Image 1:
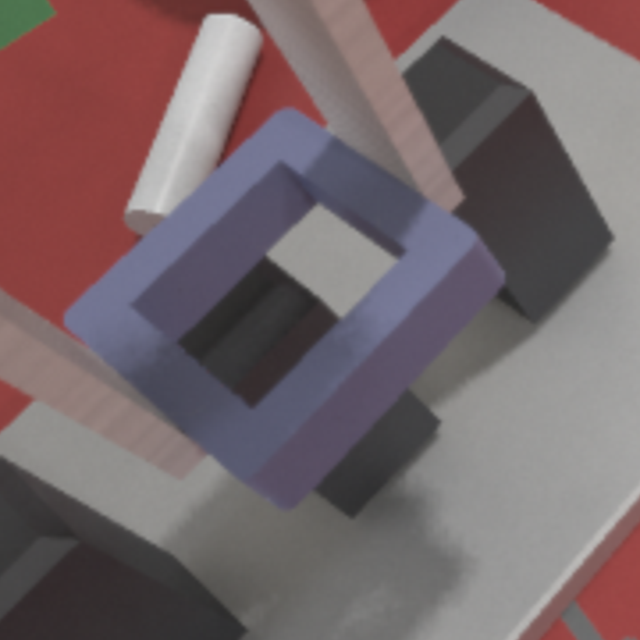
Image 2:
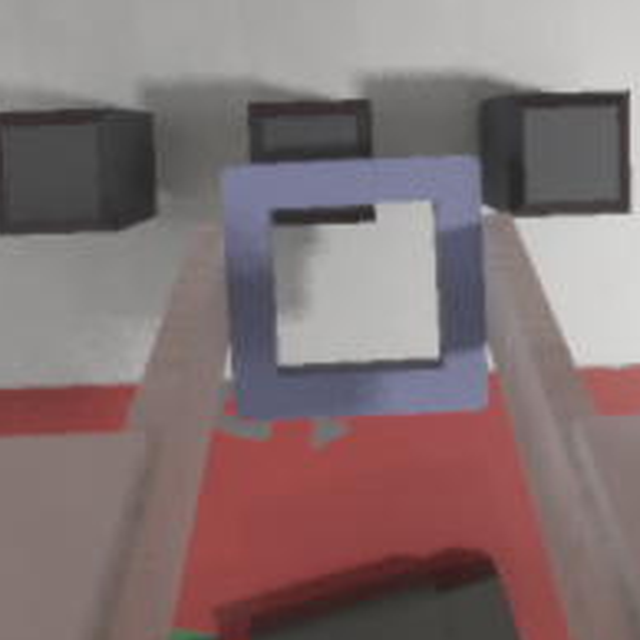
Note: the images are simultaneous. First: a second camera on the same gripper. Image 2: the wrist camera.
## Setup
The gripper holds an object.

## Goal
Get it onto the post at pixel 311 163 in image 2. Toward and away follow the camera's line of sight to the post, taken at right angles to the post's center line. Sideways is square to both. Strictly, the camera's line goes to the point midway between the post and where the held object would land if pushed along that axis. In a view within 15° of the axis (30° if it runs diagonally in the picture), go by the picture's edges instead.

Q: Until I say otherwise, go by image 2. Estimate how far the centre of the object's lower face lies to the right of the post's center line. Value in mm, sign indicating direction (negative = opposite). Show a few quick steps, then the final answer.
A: Leading end at (355, 281), post at (311, 163)
Gap along the axis ≈ 5.0 mm
Pushed straight on, it lands at (355, 277)
Its miss has a component of 43.9 px to the right
Scale that way ≈ 8.04 px/mm
Offset = 43.9 / 8.04 = 5.5 mm
Final answer: +5.5
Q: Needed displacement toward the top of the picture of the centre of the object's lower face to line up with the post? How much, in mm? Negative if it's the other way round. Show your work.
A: Leading end at (355, 281), post at (311, 163)
Gap along the axis ≈ 5.0 mm
Pushed straight on, it lands at (355, 277)
Its miss has a component of 113.4 px toward the bottom of the picture
Scale that way ≈ 8.03 px/mm
Offset = 113.4 / 8.03 = 14.1 mm
Final answer: +14.1
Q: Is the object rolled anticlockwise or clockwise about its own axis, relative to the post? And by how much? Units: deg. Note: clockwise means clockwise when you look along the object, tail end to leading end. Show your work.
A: Across its leading end, its midline runs from (233, 287) to (477, 275)
Matched to the post, that would run from (233, 285) to (477, 277)
So it's rolled about 1° anticlockwise
Final answer: 1° anticlockwise
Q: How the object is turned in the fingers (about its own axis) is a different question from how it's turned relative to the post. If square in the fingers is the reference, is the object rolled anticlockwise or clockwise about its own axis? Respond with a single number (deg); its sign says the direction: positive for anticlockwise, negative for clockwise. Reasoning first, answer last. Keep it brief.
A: Across its leading end, its midline runs from (233, 287) to (477, 275)
Square in the fingers, that would run from (233, 285) to (477, 277)
So it's rolled about 1° anticlockwise
Final answer: +1
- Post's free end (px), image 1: (213, 308)
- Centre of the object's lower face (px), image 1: (307, 317)
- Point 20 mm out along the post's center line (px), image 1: (94, 203)
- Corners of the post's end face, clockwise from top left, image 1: (140, 321), (222, 243), (287, 295), (202, 377)
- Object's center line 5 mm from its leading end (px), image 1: (281, 292)
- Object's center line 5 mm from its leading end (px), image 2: (355, 286)
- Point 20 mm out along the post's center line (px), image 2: (305, 167)
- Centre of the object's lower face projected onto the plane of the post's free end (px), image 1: (331, 341)
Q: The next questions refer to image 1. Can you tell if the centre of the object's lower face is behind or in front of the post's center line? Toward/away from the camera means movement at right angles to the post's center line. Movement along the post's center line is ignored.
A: In front
